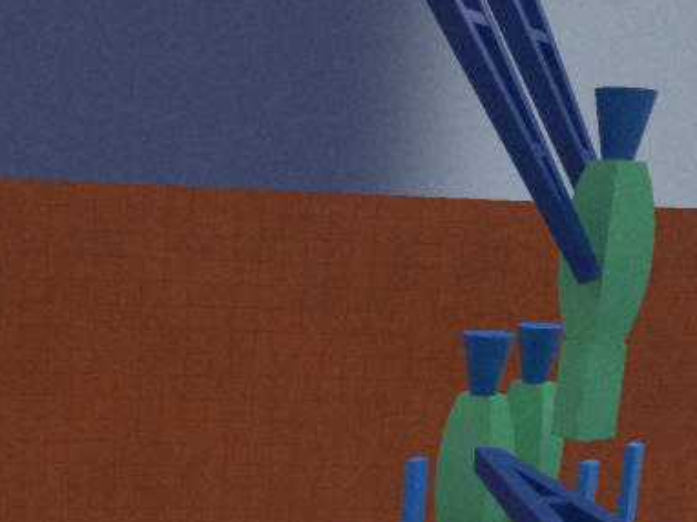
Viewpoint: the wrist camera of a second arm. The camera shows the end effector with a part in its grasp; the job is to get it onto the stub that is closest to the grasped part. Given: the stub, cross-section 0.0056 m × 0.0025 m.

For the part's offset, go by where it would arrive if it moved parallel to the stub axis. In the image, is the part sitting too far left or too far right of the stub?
Left
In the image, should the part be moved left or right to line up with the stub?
Right
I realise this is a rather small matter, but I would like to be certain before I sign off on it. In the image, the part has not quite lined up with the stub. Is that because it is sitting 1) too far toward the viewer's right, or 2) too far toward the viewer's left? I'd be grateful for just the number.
2
